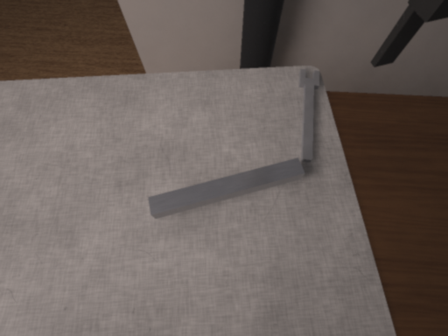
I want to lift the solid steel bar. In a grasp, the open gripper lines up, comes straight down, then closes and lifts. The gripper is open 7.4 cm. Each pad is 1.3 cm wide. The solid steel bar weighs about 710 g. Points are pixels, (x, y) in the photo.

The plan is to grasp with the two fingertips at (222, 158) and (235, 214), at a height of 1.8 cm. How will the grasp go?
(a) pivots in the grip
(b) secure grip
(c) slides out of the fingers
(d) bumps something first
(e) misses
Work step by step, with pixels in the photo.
Way in: clear.
The fingers overlap it by 0.3 cm from their tips.
Width at the pads: 2.2 cm
Once gripped, the pads press on it head-on.
Weight: about 710 g
Center of mass: (227, 187), 0.2 cm horizontally from the middle of where it's gripped
The pads can hold that.
Answer: b
